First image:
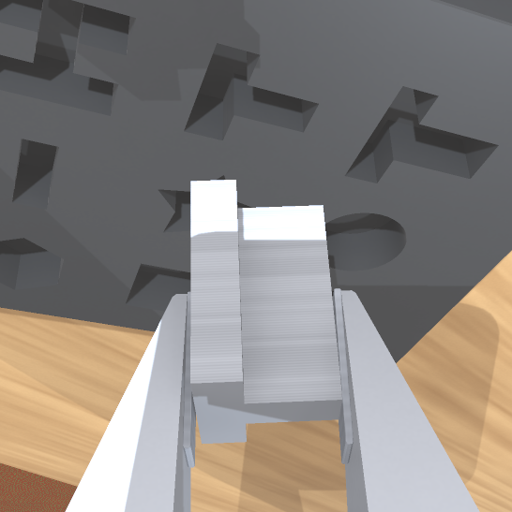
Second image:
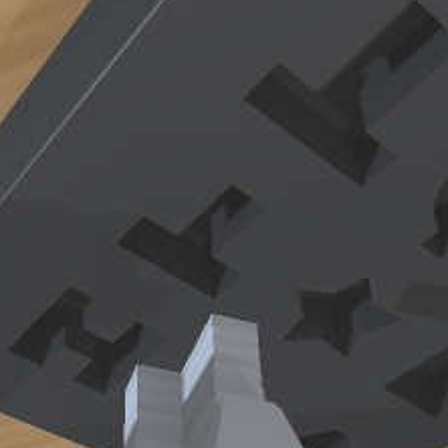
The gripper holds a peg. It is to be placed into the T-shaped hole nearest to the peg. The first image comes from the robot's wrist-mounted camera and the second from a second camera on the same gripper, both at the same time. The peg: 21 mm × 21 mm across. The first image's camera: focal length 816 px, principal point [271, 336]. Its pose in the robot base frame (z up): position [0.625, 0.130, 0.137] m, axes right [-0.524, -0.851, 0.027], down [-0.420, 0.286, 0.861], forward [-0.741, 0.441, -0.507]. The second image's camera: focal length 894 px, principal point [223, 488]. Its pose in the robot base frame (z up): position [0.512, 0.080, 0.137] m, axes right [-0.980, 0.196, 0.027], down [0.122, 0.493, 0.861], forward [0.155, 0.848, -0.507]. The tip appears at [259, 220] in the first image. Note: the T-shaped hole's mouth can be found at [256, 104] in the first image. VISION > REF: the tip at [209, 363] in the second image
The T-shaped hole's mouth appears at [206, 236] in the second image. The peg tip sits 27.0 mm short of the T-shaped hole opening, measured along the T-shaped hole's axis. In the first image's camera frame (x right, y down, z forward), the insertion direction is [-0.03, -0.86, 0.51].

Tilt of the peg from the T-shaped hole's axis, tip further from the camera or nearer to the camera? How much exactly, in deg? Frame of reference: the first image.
nearer, 1 degree

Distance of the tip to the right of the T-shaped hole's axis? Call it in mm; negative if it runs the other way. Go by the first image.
0

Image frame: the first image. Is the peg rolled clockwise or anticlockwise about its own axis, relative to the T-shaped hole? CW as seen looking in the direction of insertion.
anticlockwise

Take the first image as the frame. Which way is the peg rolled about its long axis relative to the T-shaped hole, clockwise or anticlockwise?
anticlockwise

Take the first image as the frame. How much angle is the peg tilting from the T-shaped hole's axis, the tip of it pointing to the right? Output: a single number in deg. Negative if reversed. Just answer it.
-1
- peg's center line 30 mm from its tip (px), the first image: [267, 380]
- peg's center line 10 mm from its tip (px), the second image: [212, 416]
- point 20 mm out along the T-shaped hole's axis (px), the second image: [208, 328]
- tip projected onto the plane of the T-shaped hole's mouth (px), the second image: [206, 236]
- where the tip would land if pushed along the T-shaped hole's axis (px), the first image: [256, 104]

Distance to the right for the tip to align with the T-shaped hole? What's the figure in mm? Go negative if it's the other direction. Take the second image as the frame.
0

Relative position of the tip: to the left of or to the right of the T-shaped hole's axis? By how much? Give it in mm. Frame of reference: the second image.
0 mm
